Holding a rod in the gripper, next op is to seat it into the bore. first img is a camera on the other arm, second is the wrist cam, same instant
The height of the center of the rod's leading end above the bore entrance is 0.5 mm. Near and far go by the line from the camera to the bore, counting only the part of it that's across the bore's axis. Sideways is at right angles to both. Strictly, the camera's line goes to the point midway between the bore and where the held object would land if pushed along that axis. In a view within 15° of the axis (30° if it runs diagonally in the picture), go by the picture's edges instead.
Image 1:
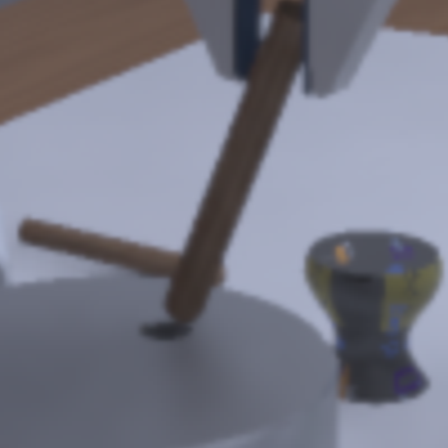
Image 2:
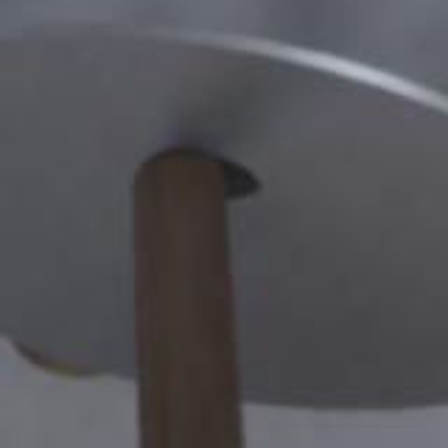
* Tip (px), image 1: (178, 318)
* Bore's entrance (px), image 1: (165, 329)
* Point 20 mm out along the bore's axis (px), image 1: (164, 207)
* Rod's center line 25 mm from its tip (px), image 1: (227, 191)
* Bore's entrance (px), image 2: (208, 179)
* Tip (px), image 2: (177, 157)
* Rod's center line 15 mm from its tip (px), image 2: (184, 289)
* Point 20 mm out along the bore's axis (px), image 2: (107, 375)
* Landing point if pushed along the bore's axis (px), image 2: (179, 153)
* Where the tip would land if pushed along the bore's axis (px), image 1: (178, 321)
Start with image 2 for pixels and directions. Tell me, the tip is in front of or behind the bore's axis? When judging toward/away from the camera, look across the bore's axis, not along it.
In front
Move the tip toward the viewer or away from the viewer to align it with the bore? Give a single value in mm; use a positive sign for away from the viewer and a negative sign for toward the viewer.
3.1
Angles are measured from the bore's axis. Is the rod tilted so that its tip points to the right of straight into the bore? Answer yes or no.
no
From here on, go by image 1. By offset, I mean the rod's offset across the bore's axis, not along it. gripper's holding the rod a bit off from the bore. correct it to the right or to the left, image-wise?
to the left
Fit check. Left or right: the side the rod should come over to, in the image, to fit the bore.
Left
